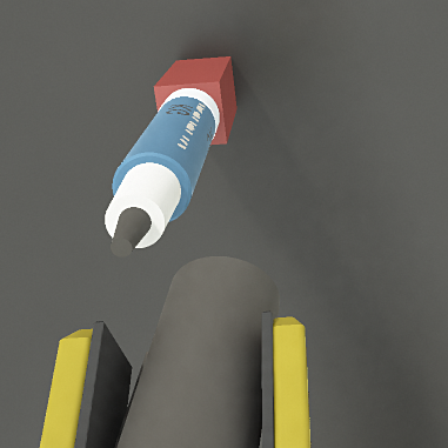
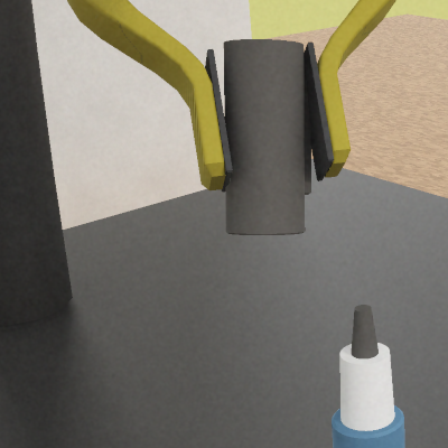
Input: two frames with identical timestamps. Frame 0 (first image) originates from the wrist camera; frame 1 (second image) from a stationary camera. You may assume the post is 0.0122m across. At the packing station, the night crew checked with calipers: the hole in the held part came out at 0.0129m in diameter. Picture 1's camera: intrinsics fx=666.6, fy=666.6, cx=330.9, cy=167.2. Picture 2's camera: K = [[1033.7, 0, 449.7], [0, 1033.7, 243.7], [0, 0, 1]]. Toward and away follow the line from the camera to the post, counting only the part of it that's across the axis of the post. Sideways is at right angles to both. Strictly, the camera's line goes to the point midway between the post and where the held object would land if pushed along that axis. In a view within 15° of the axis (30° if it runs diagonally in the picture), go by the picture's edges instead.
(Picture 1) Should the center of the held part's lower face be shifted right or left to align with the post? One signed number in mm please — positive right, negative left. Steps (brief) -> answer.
Leading end at (225,294), post at (121,247)
Gap along the axis ≈ 20.6 mm
Pushed straight on, it lands at (236,233)
Its miss has a component of 103.6 px right
Scale that way ≈ 5.9 px/mm
Offset = 103.6 / 5.9 = 17.6 mm
Final answer: -17.6

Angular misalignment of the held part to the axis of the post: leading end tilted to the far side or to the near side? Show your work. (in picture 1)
If it were straight, the held part would be seen about 31° from end-on
It's seen about 48° from end-on
Its back end leans 48 - 31 = 17° to the far side, so its leading end points to the near side
Final answer: near side

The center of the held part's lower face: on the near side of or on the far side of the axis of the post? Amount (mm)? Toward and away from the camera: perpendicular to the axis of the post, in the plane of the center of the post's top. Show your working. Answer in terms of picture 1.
Picture 1: leading end at (225,294), post at (121,247)
Picture 2: leading end at (265,232), post at (362,308)
Let g be the gap along the axis, d the offset away from picture 1's camera, and s the offset to the right in picture 1
s ≈ 17.6 mm
In picture 1 it looks -0.1 mm out along the axis: 0.49 g + 0.86 d - 0.13 s = -0.1
In picture 2 it looks 16.1 mm out along the axis: 0.91 g + 0.41 d + 0.07 s = 16.1
Solving: g = 20.4 mm, d = -9.1 mm
Final answer: near side, 9.1 mm
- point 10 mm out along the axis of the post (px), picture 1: (106,276)
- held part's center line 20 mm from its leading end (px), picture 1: (196,418)
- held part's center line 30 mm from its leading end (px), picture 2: (264,83)
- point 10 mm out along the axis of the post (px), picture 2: (361,265)
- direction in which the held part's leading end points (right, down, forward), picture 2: [0.00, 1.00, 0.08]
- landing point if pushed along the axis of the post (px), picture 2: (273,325)

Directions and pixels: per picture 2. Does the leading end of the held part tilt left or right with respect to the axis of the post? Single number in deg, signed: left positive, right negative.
3

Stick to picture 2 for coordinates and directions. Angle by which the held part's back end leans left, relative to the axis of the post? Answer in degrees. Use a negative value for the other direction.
-3
